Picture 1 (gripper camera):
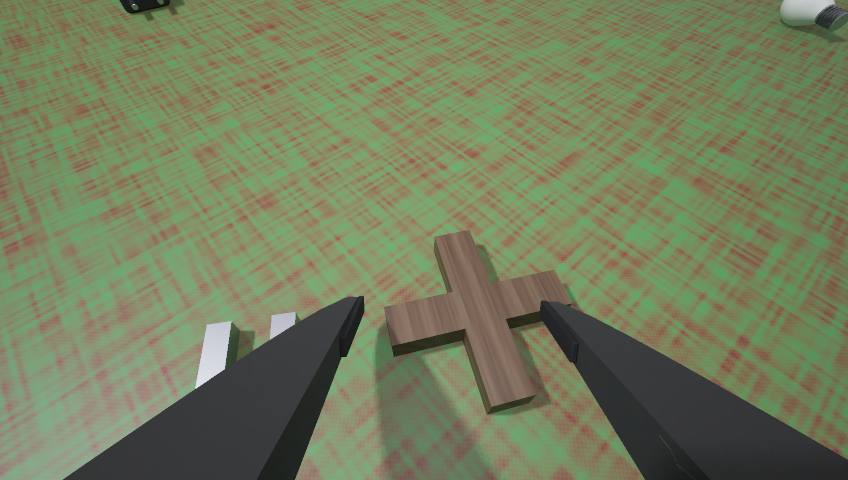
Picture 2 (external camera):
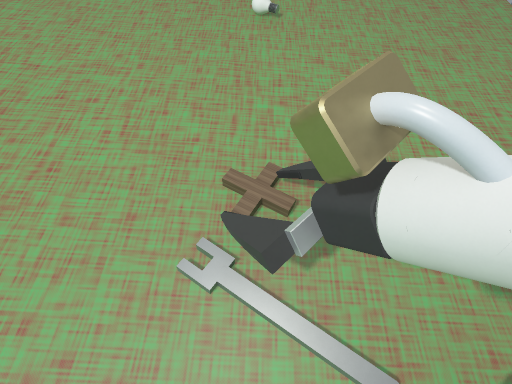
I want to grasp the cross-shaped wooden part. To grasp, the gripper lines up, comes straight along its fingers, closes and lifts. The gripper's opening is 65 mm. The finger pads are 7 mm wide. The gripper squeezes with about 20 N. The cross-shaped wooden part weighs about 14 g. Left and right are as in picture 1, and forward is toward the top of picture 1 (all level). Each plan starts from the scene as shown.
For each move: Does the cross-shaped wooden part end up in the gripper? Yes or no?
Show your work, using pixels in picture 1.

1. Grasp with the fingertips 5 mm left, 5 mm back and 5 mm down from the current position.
Open fingertips: (351, 320) and (525, 324)
Their height above the table: 11 mm
Way in: clear.
The fingers overlap it by 4 mm from their tips.
Width at the pads: 45 mm
Once gripped, the pads press on it about 15° from head-on.
Weight: about 14 g
Center of mass: (476, 311)
The pads can hold that.
Answer: Yes

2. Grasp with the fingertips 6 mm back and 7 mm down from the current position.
Open fingertips: (366, 327) and (539, 331)
Their height above the table: 9 mm
Way in: clear.
The fingers overlap it by 8 mm from their tips.
Width at the pads: 46 mm
Once gripped, the pads press on it about 20° from head-on.
Weight: about 14 g
Center of mass: (476, 311)
The pads can hold that.
Answer: Yes

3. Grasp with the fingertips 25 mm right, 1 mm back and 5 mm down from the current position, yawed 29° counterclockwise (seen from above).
Open fingertips: (442, 353) and (582, 281)
Their height above the table: 10 mm
Way in: clear.
The fingers overlap it by 6 mm from their tips.
Width at the pads: 45 mm
Once gripped, the pads press on it about 20° from head-on.
Weight: about 14 g
Center of mass: (476, 311)
The pads can hold that.
Answer: Yes
